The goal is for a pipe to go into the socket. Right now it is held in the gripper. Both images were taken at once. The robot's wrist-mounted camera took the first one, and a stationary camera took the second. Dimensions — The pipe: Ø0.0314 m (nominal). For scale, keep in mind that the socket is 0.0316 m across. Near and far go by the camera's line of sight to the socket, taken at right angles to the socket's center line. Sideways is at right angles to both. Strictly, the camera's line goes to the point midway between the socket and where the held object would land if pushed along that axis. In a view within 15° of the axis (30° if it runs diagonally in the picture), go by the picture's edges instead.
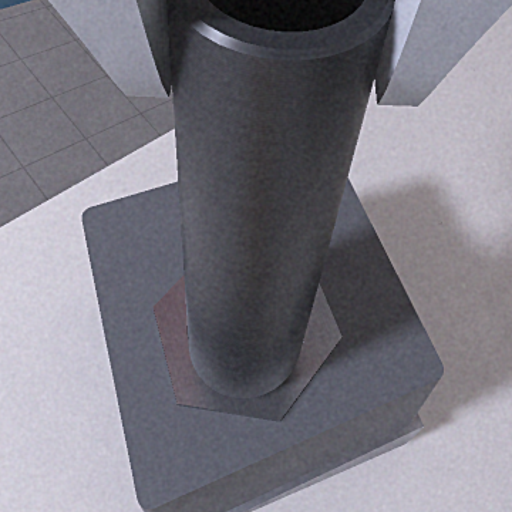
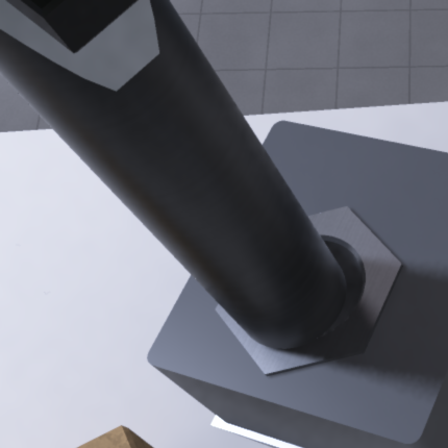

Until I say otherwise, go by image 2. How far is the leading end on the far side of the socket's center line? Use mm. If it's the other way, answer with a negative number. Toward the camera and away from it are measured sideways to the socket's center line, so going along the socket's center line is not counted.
-0.8
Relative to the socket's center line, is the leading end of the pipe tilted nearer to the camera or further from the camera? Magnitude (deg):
Further, 2°
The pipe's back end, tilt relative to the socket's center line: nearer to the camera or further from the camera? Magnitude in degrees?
Nearer, 2°
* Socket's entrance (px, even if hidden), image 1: (247, 321)
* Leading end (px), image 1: (245, 337)
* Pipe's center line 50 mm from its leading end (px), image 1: (254, 254)
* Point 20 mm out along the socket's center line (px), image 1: (247, 292)
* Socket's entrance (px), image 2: (307, 286)
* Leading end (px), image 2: (291, 296)
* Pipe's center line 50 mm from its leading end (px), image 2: (216, 201)
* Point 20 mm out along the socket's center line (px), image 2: (280, 251)
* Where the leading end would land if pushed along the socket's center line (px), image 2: (294, 299)
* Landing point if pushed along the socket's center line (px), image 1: (245, 340)
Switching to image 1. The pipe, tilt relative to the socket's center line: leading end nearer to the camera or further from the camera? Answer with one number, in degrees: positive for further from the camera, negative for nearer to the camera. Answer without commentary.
0
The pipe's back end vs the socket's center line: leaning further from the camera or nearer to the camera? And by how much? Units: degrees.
0°
